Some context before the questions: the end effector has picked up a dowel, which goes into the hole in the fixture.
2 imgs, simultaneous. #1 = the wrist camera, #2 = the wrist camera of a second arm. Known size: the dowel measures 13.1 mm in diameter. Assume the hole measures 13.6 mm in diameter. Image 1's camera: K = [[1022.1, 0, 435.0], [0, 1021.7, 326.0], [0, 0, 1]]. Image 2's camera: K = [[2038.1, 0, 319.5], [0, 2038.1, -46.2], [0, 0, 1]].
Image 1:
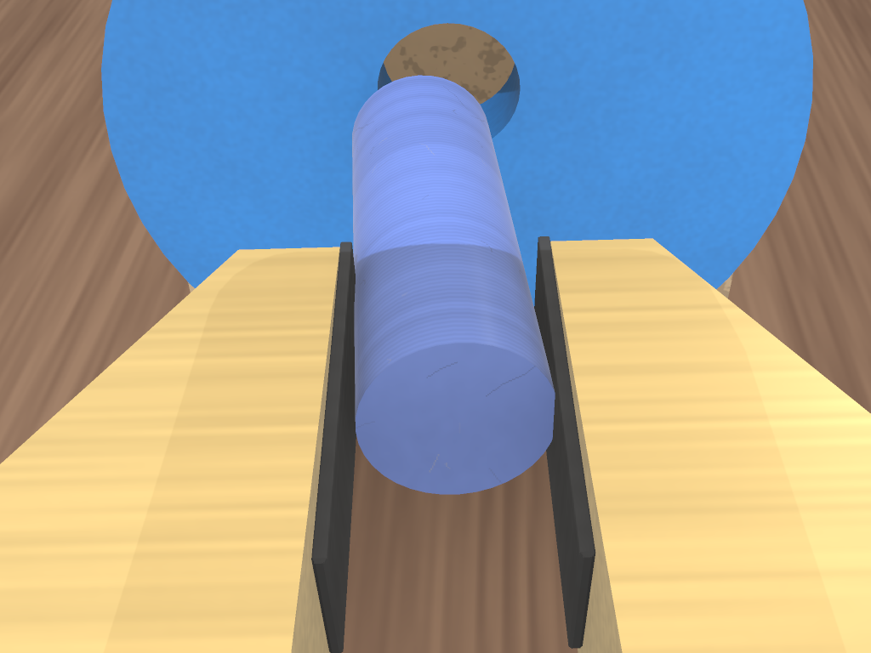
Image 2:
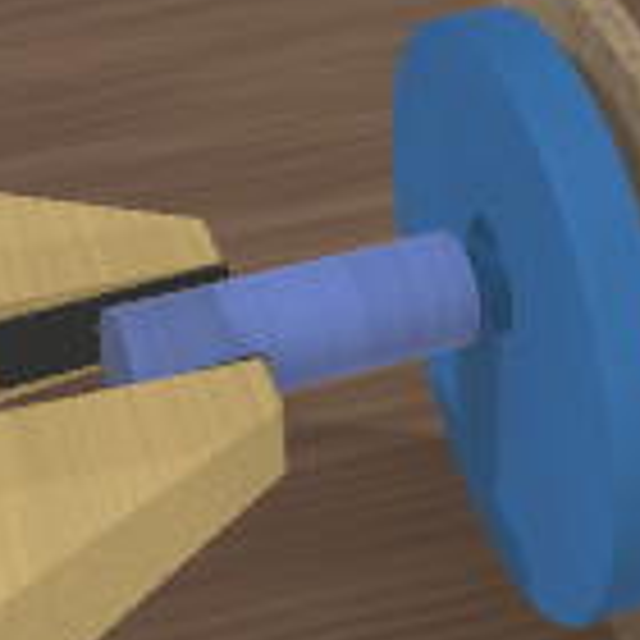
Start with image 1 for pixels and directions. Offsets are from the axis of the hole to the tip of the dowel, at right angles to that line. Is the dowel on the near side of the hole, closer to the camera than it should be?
No
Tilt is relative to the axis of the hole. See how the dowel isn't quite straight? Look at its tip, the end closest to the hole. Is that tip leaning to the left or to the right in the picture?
Left
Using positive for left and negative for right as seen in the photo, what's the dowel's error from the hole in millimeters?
+2.5 mm
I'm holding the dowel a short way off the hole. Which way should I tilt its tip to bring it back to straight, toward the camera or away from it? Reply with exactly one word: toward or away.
toward
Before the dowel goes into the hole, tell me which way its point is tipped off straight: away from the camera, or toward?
Away
